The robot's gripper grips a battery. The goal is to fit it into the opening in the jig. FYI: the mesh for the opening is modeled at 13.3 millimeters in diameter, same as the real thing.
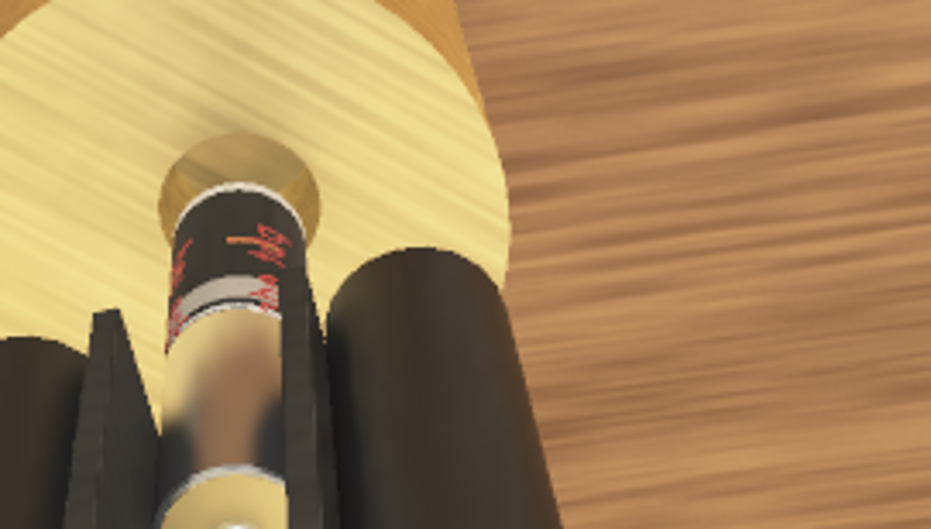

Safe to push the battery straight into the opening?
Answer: Yes. It's lined up and straight, so guide it straight in.

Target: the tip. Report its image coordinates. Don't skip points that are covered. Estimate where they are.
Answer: [239, 242]

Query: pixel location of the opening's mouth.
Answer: [239, 209]

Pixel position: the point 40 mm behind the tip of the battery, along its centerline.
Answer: [237, 508]

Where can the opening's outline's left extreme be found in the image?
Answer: [158, 209]

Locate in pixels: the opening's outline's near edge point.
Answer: [239, 132]

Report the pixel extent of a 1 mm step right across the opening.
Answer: 12.2

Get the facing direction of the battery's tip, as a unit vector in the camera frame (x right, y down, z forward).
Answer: [0.00, -0.49, 0.87]

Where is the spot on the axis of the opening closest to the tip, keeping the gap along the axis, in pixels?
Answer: [239, 241]

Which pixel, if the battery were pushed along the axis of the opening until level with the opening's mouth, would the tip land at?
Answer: [239, 210]
